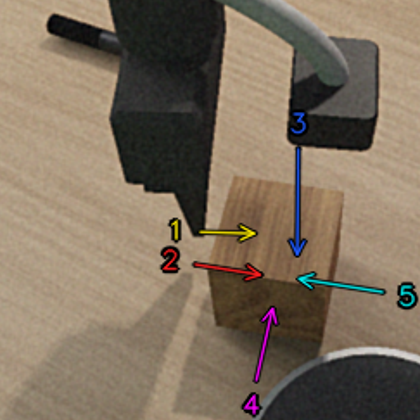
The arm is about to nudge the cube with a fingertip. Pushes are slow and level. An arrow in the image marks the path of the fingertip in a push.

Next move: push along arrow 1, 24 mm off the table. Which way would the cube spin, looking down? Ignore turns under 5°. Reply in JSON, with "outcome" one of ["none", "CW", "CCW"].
{"outcome": "CW"}

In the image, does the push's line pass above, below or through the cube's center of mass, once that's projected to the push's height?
Above it

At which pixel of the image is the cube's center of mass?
[278, 260]
